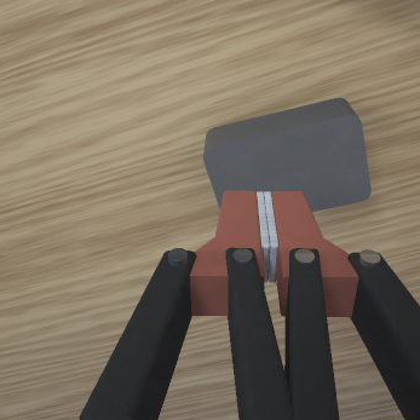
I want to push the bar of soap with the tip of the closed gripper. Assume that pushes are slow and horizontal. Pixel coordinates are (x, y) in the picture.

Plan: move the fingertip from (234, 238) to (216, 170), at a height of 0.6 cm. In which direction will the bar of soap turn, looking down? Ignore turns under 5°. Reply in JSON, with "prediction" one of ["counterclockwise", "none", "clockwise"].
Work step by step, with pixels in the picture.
In the picture, it goes mostly up.
The center of mass is at (285, 164). Projected to the push's height, it's at (284, 158).
The push's line passes left of the center of mass.
Pushing up, left of the center of mass, turns it clockwise.
Answer: {"prediction": "clockwise"}
